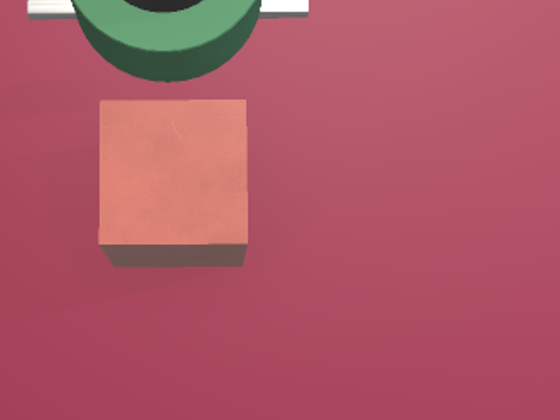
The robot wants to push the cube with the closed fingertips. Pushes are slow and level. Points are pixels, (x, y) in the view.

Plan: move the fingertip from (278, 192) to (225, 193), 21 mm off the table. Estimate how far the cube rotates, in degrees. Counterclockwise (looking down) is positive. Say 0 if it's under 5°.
0
